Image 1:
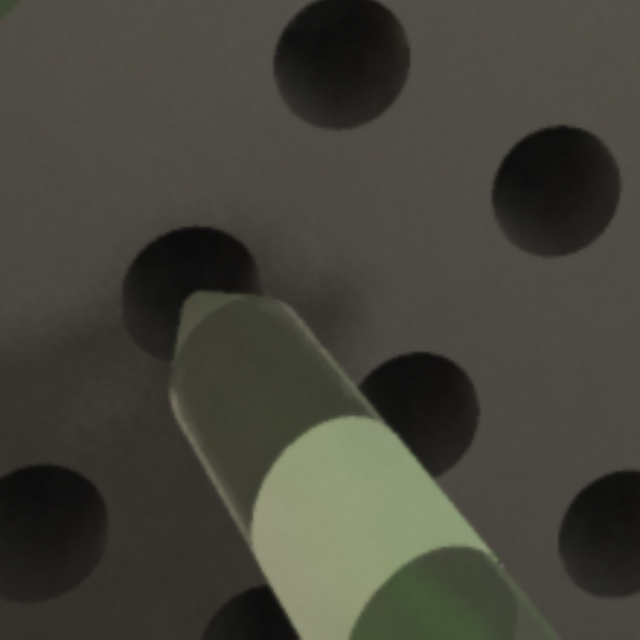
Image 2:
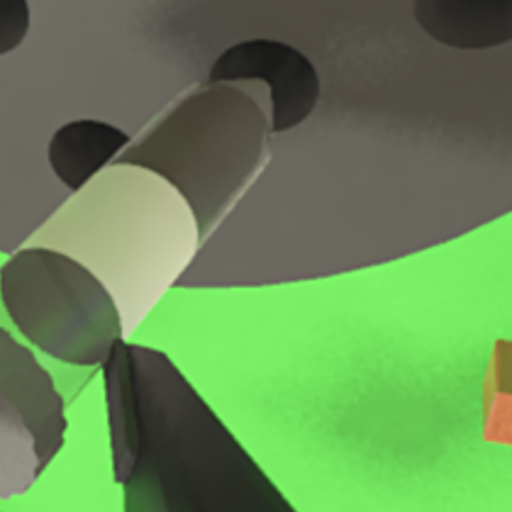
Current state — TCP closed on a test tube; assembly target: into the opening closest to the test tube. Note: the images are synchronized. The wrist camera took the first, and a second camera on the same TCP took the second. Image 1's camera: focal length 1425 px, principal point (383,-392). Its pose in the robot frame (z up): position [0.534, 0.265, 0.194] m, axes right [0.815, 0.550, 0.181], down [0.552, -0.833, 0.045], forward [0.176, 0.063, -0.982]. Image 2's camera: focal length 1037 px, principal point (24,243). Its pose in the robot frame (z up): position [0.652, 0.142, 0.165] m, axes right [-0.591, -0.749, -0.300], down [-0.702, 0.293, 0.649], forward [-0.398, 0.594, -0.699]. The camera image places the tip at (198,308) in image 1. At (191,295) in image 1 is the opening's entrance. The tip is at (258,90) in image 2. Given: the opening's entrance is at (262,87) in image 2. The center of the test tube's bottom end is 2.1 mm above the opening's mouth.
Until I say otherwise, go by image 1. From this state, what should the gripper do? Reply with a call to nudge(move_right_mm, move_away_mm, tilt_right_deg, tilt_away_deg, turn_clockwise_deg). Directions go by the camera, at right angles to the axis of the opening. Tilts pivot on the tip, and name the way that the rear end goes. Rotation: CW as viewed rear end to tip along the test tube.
nudge(-0.6, -0.5, -16, -1, 0)
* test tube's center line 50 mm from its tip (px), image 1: (399,601)
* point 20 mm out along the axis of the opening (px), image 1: (201,399)
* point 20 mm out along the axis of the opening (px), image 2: (241,170)
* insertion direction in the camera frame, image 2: [0.30, -0.65, 0.70]
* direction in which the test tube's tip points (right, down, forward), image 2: [0.54, -0.52, 0.66]
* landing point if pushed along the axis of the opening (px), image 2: (260,83)
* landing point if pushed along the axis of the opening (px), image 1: (197,298)
